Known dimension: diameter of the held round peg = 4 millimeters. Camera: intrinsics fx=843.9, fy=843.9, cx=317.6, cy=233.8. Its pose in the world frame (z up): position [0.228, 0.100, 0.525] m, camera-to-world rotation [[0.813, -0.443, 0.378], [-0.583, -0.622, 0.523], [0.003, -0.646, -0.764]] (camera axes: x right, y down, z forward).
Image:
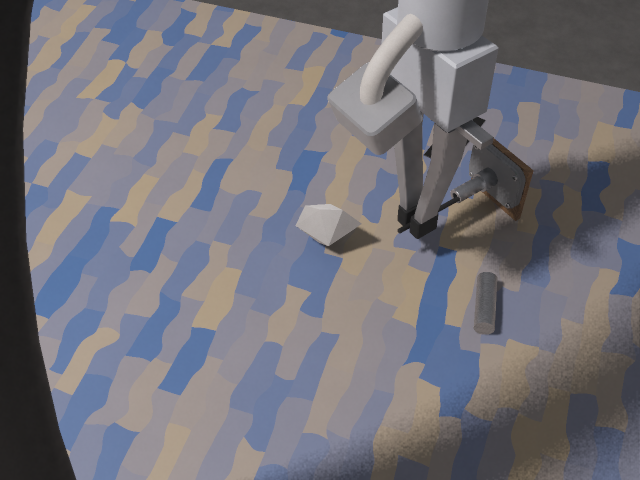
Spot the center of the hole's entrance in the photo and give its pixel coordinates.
(455, 196)
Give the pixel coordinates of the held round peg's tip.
(458, 198)
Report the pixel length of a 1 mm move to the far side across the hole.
0.7
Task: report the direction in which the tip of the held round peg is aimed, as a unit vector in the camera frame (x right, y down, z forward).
[0.82, -0.43, 0.37]
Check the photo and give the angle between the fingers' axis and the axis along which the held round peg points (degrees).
90°
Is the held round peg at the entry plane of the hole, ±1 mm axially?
Yes
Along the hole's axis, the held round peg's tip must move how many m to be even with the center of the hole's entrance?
0.0002 m
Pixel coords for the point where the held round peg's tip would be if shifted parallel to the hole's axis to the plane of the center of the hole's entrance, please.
(458, 198)
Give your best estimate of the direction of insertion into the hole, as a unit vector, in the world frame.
[1.00, 0.00, 0.00]
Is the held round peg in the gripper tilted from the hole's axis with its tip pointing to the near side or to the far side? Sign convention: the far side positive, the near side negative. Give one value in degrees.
0
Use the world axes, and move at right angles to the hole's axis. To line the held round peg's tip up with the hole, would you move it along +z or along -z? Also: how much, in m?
-z, 0.0011 m
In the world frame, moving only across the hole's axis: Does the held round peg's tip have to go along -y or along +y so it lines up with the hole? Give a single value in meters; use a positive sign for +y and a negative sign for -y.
+0.0035
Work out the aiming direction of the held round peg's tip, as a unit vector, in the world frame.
[1.00, -0.01, 0.00]
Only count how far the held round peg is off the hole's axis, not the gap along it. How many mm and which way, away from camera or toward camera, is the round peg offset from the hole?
2.8 mm toward the camera.
